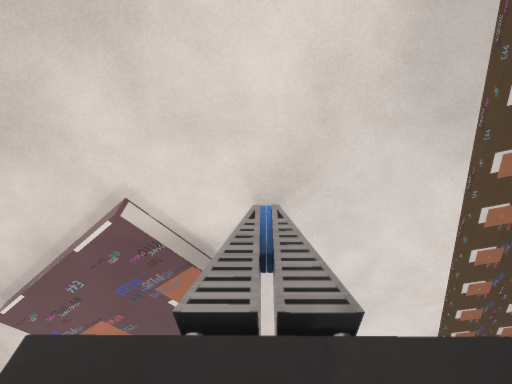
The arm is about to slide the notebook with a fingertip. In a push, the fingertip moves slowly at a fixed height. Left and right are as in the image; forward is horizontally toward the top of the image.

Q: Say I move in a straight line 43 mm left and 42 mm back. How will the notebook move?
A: It slides along with almost no turn.

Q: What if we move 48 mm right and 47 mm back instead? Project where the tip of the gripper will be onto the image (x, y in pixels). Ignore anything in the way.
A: [355, 283]

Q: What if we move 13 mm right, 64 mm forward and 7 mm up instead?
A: [322, 50]
